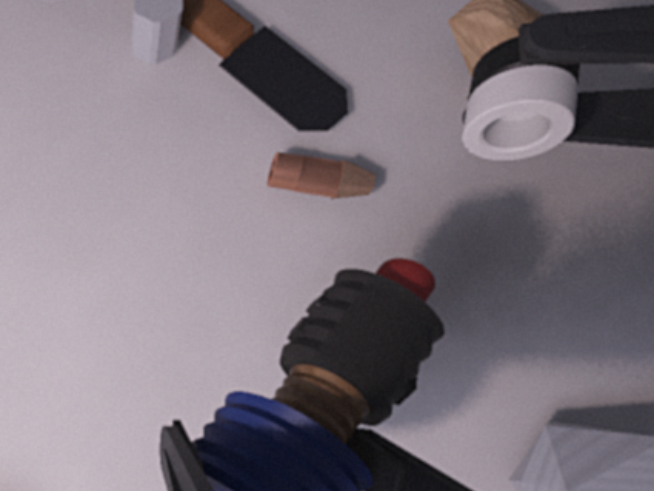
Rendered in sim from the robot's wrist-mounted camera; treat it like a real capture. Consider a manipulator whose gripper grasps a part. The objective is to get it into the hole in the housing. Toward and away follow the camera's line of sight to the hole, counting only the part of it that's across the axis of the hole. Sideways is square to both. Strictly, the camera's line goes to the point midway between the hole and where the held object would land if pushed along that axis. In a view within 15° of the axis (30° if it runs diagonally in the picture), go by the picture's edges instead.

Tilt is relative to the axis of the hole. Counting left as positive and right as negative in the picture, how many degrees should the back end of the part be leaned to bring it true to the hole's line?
-18°
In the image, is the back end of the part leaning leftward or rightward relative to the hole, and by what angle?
Leftward, 18°
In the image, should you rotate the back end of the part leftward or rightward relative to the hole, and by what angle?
Rightward, 18°
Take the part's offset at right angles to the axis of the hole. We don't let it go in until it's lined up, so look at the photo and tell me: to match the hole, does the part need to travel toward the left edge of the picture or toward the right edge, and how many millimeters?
Toward the right edge, 18.5 mm
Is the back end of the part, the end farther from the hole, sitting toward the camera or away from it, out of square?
Toward the camera
